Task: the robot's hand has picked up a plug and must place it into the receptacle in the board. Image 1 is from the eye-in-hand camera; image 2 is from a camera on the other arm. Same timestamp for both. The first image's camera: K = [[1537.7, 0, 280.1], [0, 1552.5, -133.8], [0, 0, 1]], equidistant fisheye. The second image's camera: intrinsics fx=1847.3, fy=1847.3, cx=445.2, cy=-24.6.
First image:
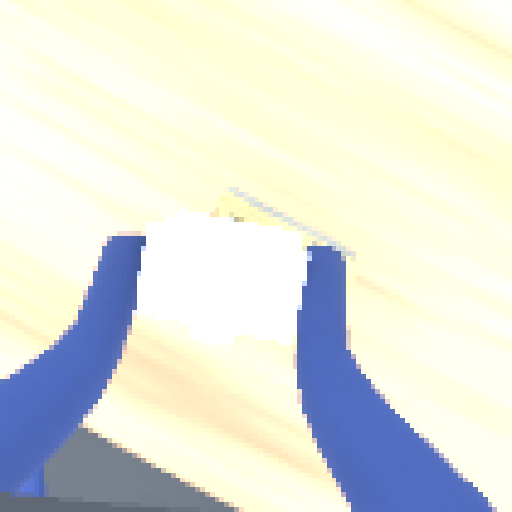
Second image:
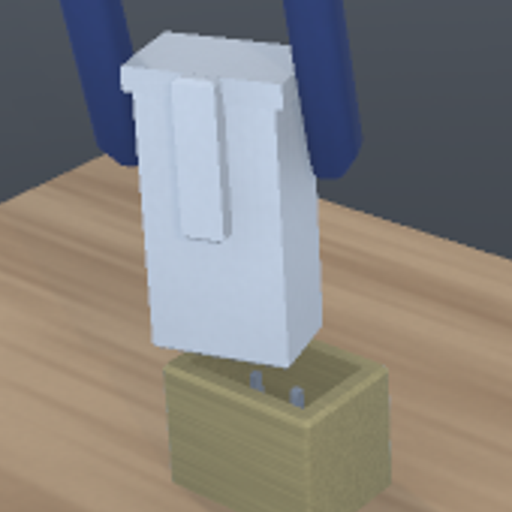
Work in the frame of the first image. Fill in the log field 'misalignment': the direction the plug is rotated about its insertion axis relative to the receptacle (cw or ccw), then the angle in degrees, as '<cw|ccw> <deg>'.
ccw 17
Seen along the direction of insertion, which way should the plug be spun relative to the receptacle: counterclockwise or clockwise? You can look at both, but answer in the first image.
It should be spun clockwise.
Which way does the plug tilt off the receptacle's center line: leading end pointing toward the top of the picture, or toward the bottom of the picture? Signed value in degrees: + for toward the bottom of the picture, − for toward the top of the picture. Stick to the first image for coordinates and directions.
0
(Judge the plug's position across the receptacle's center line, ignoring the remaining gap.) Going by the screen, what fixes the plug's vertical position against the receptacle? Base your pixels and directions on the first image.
Bring it lower
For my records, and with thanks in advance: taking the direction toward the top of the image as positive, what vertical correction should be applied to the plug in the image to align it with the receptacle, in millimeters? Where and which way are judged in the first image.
-1.8 mm
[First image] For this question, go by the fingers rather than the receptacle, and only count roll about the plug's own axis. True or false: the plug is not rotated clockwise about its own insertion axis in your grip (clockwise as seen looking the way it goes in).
False
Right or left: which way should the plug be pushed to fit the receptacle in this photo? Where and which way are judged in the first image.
It should be pushed to the right.
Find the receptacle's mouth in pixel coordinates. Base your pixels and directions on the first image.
[268, 274]
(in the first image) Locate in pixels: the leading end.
[233, 256]
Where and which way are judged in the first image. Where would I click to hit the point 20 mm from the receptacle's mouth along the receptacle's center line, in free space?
[262, 299]
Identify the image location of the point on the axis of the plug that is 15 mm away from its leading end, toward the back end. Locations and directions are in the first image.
[226, 272]
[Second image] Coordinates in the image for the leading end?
[238, 338]
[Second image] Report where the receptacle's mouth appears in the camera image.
[275, 364]
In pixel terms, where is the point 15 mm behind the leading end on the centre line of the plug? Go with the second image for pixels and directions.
[227, 162]
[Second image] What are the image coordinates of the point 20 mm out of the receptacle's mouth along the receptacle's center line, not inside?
[261, 125]
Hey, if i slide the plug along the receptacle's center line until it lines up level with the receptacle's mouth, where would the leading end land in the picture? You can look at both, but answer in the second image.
[239, 350]
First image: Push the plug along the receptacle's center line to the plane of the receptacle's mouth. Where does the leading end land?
[234, 255]
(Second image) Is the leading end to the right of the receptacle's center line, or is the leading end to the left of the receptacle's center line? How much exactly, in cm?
Left, 0.26 cm
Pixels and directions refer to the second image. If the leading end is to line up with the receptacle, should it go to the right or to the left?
Right
